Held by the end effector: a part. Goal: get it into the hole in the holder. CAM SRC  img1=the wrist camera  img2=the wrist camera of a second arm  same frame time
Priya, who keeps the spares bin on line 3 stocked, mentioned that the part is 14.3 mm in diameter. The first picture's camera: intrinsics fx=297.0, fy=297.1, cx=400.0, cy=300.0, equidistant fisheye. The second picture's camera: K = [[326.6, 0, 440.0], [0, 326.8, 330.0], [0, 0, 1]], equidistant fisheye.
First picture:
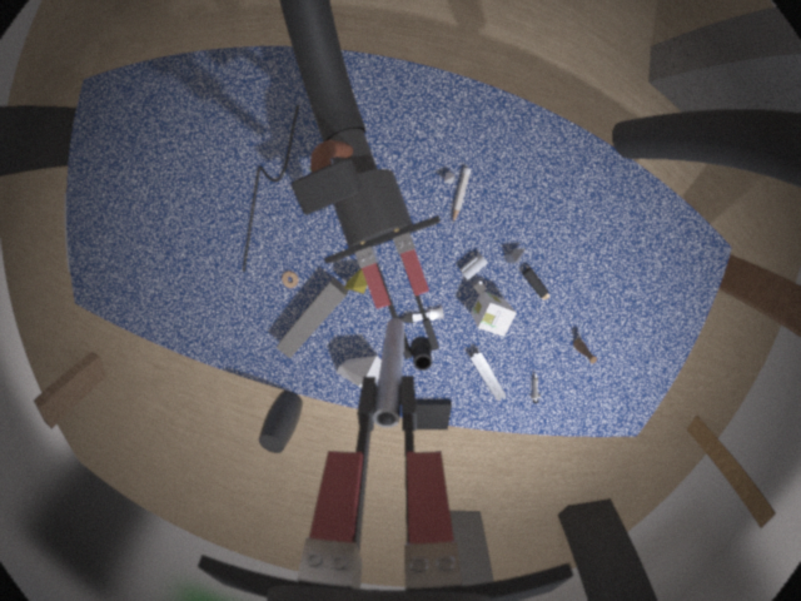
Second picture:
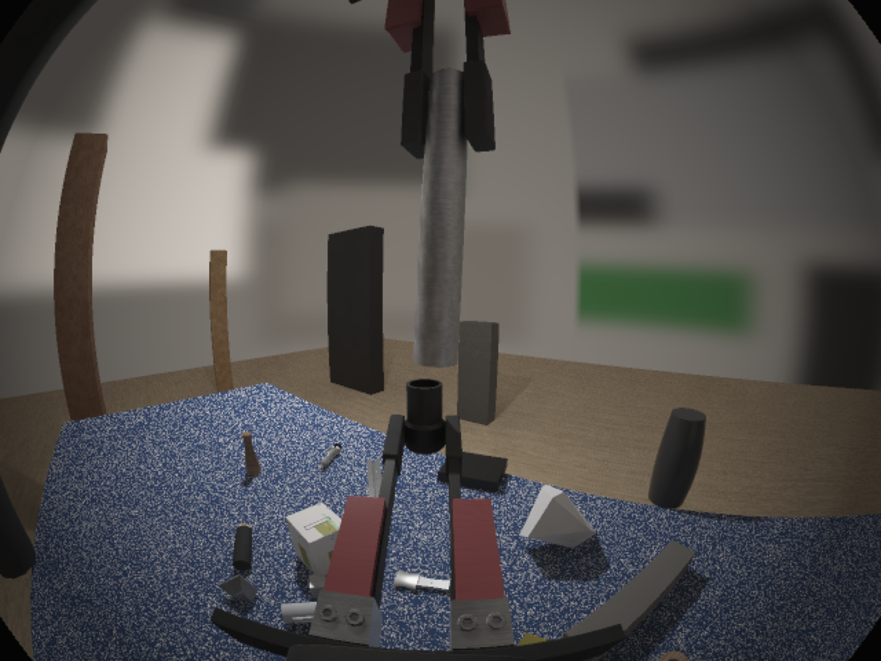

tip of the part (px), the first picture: [395, 326]
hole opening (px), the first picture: [422, 362]
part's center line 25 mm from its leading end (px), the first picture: [393, 342]
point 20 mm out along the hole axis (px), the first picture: [424, 375]
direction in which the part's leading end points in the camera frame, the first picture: [0.03, -0.39, 0.92]
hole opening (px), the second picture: [424, 383]
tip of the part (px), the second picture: [435, 362]
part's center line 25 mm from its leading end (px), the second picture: [439, 284]
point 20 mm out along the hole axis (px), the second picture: [424, 344]
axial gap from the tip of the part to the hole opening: 23.6 mm
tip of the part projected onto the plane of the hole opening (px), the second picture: [435, 429]
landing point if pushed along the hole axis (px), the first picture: [395, 314]
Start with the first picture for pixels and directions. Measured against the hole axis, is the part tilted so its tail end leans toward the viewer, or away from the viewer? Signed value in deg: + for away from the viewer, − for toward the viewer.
1
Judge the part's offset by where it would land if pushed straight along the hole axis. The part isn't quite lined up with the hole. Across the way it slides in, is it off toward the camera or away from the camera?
toward
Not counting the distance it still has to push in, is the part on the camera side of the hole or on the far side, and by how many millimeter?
On the camera side, 52.7 mm.
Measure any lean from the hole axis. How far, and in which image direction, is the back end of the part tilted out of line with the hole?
2° to the left
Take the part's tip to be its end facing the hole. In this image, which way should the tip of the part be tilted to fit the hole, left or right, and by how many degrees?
Left, 2 degrees
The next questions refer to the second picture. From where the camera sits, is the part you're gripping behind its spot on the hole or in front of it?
In front
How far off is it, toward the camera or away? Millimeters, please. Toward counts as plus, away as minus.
+56.8 mm
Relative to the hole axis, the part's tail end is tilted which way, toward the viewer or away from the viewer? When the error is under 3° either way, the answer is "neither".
neither
